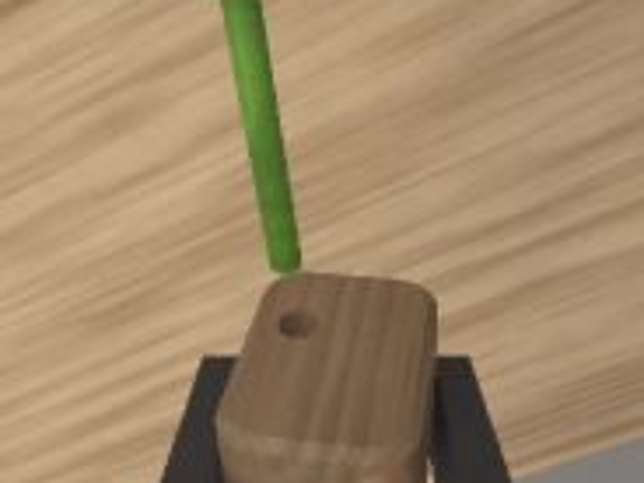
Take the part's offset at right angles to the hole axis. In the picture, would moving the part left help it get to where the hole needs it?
No
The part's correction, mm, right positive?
1 mm
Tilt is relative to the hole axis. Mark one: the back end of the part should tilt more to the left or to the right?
right
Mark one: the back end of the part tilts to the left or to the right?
left
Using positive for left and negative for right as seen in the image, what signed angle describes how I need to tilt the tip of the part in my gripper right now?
4.3°
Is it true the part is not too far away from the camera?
No
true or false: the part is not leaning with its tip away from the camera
false
